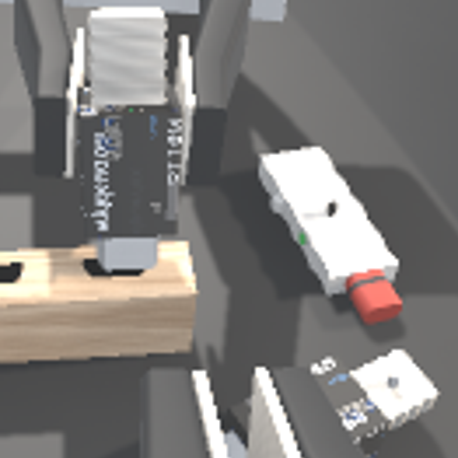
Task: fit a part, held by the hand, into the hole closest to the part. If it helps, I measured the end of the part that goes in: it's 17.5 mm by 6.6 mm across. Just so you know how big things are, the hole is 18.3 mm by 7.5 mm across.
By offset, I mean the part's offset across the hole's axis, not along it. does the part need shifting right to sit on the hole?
no
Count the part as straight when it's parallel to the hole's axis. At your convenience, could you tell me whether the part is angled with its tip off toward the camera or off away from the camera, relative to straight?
Toward
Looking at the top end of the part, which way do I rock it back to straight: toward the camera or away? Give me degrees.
Toward the camera, 15°
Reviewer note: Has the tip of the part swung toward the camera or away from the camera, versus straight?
The tip has swung 15° toward the camera.
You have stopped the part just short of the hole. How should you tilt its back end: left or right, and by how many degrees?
Right, 2°
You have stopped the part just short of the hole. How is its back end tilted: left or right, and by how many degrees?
Left, 2°
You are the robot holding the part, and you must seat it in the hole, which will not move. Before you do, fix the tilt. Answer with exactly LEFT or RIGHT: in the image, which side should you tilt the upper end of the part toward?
RIGHT
